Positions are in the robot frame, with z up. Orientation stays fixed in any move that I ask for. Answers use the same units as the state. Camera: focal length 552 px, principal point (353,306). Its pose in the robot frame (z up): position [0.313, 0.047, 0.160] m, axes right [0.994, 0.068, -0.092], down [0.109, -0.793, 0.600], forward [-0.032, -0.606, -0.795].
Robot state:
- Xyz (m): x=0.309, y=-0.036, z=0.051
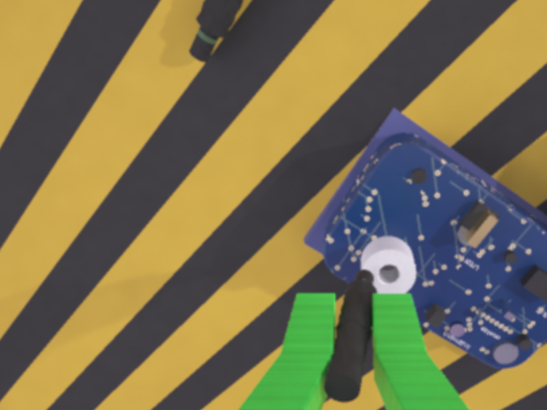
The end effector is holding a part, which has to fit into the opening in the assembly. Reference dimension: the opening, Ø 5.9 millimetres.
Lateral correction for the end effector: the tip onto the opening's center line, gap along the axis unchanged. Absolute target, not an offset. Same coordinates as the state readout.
x=0.316, y=-0.036, z=0.050

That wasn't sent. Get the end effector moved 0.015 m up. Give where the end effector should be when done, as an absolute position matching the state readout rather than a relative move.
x=0.309, y=-0.036, z=0.066
